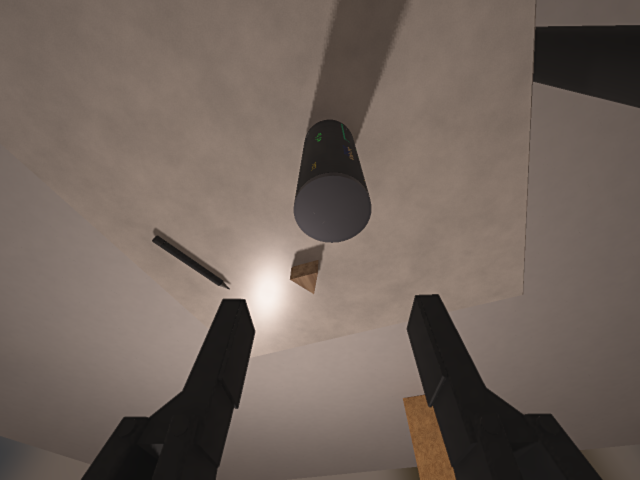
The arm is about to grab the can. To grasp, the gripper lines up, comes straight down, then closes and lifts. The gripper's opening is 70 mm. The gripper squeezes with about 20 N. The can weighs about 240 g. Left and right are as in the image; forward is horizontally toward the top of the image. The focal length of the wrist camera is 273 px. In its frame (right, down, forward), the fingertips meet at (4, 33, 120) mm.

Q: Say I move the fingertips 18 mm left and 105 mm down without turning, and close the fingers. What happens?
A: A finger hits the can on the way in.
